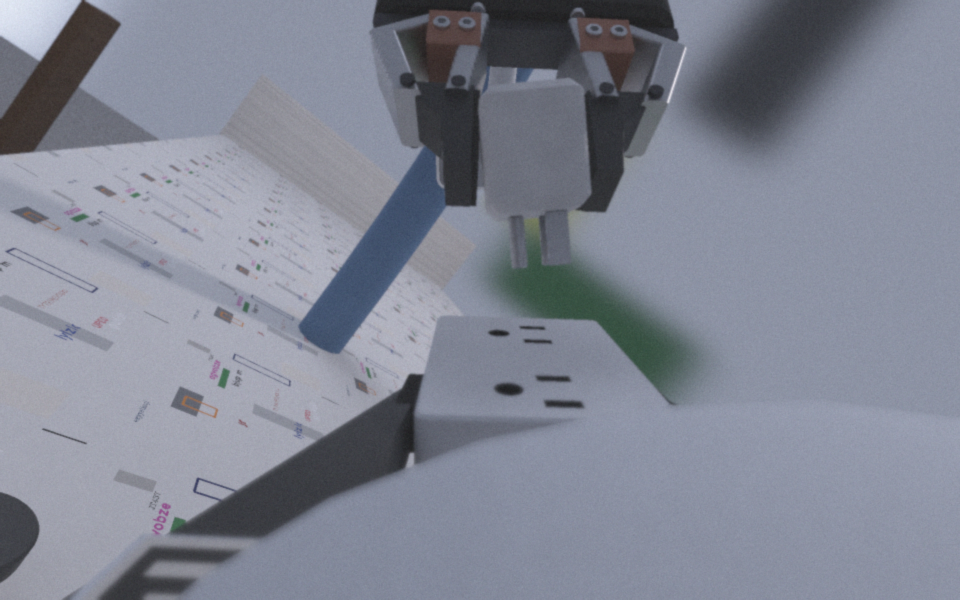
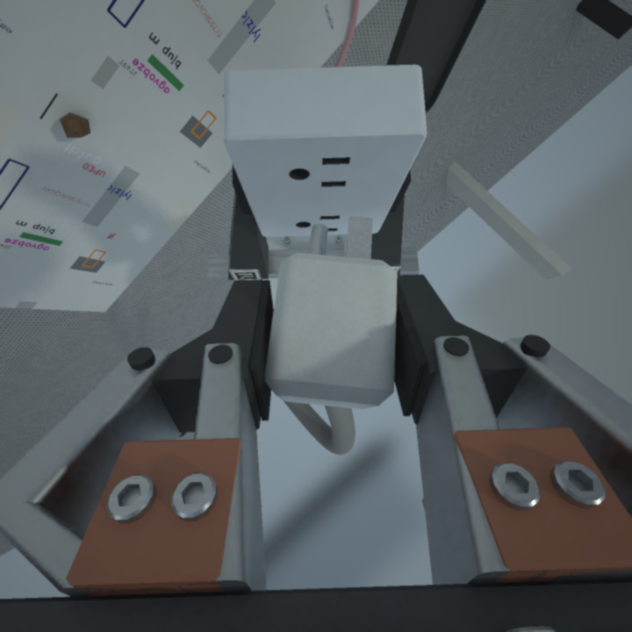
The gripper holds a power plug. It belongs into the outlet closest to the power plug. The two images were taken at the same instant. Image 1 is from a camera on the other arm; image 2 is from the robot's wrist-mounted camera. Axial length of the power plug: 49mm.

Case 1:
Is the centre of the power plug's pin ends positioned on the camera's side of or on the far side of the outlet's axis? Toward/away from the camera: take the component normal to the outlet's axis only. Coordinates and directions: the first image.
far side
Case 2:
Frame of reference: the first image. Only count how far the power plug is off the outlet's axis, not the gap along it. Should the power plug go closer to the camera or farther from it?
Closer
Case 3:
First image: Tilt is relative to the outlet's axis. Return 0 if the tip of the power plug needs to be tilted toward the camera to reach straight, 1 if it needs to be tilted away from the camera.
1
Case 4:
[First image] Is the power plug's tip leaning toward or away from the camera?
It's leaning toward the camera.
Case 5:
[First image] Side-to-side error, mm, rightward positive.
4.9 mm
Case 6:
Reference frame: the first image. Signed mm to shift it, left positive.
4.9 mm
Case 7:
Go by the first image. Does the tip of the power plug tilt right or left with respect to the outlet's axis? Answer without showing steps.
right
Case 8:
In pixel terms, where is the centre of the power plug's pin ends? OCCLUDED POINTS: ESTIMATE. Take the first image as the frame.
x=539, y=266
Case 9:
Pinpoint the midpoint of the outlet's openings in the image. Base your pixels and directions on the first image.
x=518, y=333
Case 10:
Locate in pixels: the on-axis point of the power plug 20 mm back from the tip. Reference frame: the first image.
x=533, y=199
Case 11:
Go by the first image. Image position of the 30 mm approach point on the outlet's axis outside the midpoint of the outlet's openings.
x=524, y=234
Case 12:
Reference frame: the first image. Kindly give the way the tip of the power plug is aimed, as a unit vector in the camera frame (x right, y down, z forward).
[0.09, 0.99, 0.08]
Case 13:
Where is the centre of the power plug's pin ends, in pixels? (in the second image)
x=340, y=229
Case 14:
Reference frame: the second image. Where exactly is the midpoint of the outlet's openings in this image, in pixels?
x=318, y=173
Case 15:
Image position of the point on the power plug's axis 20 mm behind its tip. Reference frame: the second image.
x=334, y=293
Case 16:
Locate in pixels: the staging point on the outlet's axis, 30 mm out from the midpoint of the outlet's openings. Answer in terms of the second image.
x=321, y=267
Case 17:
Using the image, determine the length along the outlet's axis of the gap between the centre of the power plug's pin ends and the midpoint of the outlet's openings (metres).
0.0201
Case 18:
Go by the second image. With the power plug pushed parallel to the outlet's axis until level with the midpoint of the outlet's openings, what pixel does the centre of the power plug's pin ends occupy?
x=337, y=164
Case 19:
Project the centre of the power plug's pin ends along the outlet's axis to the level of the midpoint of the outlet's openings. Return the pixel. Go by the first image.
x=534, y=329
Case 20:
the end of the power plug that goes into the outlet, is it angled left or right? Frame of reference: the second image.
right
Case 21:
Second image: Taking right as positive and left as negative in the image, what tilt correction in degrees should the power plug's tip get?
-7°
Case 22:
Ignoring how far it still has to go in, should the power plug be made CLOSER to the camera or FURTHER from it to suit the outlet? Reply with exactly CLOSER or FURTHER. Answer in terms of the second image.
FURTHER
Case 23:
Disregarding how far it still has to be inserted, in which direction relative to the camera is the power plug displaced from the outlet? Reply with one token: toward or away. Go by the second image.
toward
